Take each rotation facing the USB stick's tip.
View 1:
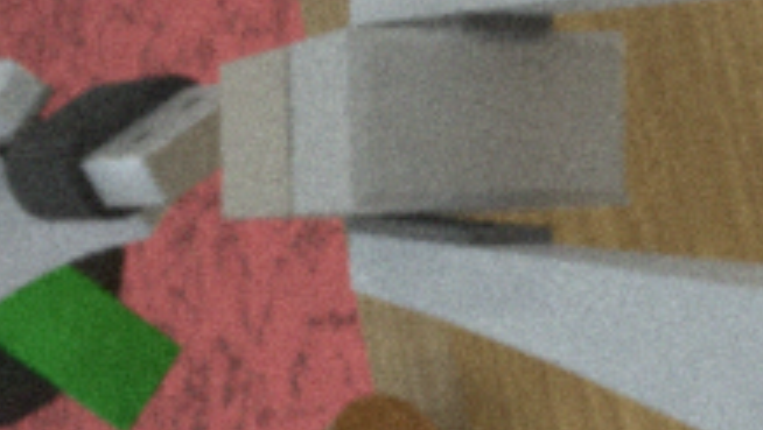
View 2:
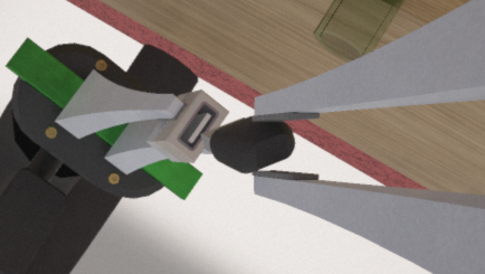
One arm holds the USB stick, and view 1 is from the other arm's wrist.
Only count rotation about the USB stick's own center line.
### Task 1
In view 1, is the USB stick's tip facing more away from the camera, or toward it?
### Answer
toward
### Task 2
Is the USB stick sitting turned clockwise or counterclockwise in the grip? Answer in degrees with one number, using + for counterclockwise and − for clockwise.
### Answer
-21.3
